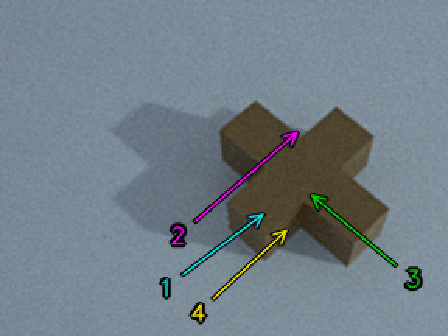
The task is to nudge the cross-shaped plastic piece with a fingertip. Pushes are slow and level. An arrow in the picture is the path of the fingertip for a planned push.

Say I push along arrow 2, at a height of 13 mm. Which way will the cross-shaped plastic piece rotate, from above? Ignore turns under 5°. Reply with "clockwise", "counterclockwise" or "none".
clockwise
